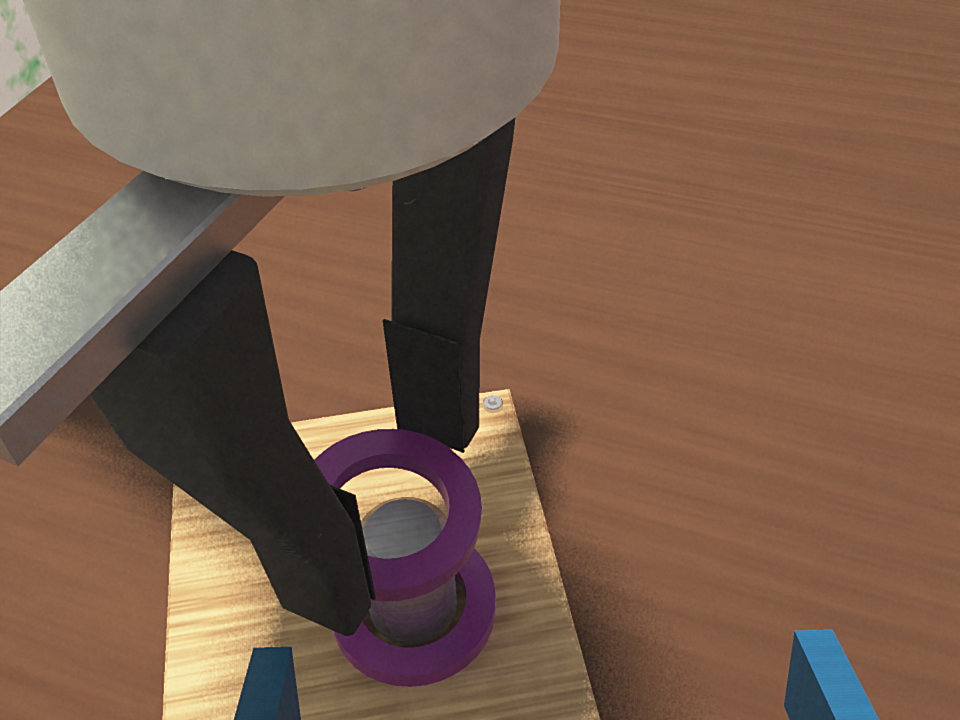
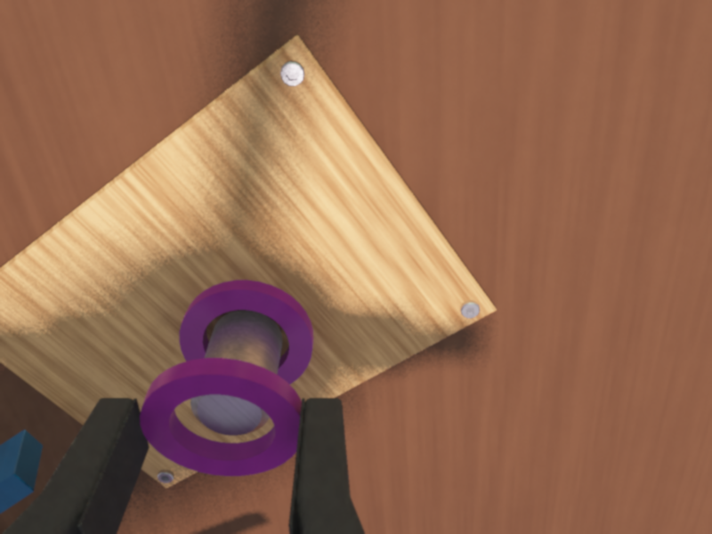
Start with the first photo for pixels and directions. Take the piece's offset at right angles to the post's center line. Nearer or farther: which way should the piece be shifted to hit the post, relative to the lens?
Nearer

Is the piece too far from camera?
Yes

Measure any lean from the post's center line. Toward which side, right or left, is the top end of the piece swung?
right

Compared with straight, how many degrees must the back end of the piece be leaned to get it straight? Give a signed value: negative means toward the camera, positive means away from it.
+4°

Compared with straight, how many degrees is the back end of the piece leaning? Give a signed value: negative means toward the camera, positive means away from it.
-4°

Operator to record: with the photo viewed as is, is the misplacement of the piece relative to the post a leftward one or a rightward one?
Leftward

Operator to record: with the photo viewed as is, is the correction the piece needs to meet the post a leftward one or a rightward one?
Rightward

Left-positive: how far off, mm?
2 mm
